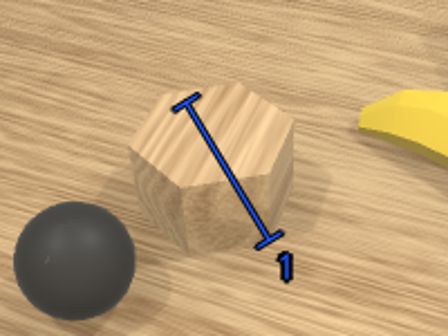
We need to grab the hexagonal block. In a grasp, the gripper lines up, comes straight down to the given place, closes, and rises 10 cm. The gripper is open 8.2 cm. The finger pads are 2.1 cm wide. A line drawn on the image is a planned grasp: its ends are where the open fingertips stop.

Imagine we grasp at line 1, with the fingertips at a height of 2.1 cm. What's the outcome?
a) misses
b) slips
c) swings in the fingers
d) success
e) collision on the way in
d
